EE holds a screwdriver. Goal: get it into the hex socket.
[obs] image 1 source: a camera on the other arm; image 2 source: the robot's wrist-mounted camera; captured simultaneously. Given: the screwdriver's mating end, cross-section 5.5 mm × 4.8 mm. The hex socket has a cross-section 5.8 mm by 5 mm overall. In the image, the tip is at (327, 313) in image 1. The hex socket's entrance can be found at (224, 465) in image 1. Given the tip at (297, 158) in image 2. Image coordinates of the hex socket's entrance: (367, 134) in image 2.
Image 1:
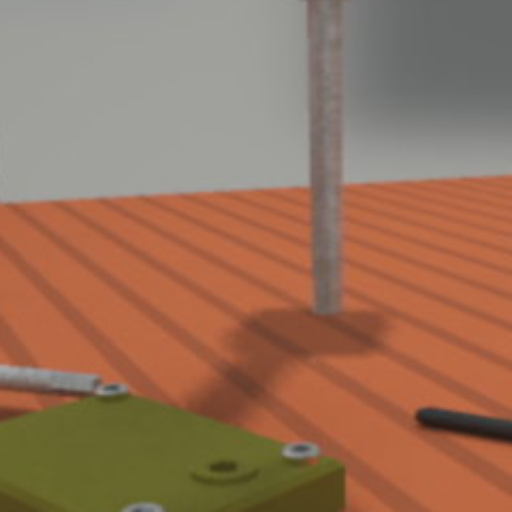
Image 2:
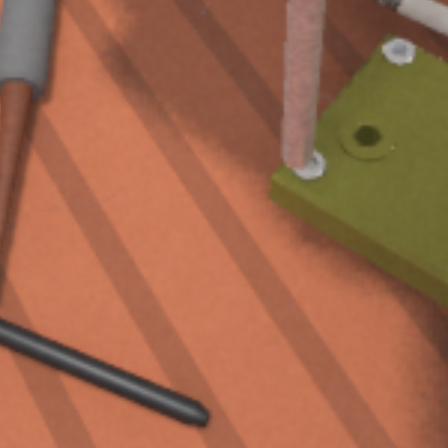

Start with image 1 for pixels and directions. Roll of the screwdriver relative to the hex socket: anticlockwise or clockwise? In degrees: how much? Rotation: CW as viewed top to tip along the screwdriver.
Hard to tell from this view: somewhere between 14° clockwise and 16° anticlockwise. A closer look or another angle would help.
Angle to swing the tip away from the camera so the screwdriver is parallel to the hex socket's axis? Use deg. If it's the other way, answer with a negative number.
0
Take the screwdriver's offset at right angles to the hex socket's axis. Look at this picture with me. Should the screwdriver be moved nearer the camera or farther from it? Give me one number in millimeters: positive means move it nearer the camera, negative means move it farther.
+17 mm
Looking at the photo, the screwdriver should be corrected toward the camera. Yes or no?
Yes
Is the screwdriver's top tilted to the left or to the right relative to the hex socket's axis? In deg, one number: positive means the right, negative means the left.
0
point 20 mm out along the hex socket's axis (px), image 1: (218, 350)
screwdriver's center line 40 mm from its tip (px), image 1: (325, 69)
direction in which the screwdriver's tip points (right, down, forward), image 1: [-0.01, 0.91, 0.40]
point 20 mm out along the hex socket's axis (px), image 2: (376, 74)
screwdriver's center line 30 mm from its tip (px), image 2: (303, 50)
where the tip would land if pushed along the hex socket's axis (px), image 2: (293, 221)
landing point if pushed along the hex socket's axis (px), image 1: (328, 428)
